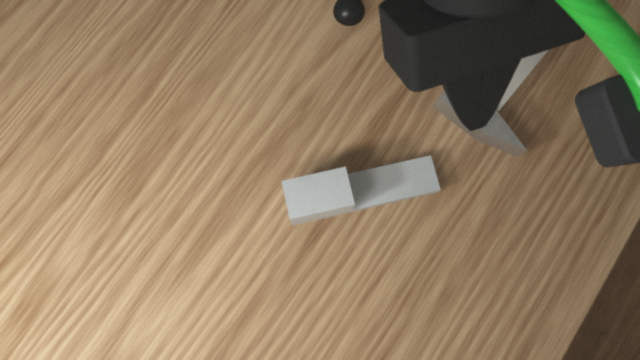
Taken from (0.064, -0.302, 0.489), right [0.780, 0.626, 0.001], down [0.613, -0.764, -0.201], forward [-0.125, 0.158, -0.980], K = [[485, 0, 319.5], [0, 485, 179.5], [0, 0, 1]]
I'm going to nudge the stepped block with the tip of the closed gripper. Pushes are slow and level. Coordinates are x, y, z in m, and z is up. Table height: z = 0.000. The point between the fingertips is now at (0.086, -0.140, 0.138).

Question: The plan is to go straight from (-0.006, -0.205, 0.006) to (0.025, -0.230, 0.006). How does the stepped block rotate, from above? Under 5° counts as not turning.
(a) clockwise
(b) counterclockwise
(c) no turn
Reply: b
